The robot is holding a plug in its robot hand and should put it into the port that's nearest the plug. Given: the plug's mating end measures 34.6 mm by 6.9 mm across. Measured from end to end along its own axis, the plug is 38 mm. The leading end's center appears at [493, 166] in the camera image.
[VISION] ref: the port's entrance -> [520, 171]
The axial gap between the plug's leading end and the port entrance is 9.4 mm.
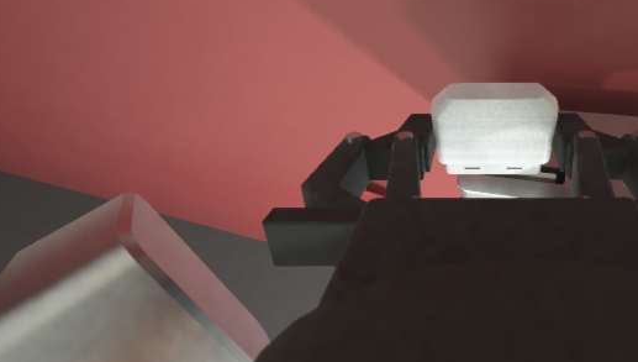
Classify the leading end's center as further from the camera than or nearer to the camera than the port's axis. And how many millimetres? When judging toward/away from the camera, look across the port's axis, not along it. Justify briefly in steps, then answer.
Leading end at [493, 166], port at [520, 171]
Gap along the axis ≈ 9.4 mm
Pushed straight in, it lands at [494, 178]
Its miss has a component of 5.1 px nearer to the camera
Scale that way ≈ 2.25 px/mm
Offset = 5.1 / 2.25 = 2.3 mm
Answer: Nearer, 2.3 mm
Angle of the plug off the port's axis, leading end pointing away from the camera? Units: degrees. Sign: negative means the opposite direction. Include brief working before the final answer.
If it were straight, the plug would be seen about 30° from end-on
It's seen about 37° from end-on
Its tail end leans 37 - 30 = 7° further from the camera, so its leading end points nearer to the camera
Answer: -7
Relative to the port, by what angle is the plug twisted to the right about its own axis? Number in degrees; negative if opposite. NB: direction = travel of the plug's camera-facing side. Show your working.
Across its leading end, its midline runs from [446, 166] to [539, 166]
Matched to the port, that would run from [448, 159] to [539, 174]
So it's rolled about 11° to the right
Answer: 11
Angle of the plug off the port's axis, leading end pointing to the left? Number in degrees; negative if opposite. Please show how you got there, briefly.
Leading end at [493, 166]
30 mm back along its center line: [494, 109]
If it were straight, that would be at [485, 119]
The difference has a component of 9.2 px to the right
At about 3.17 px/mm, that's 9.2 / 3.17 = 2.9 mm
Its tail end leans asin(2.9 / 30) = 6° that way, so its leading end points to the left
Answer: 6
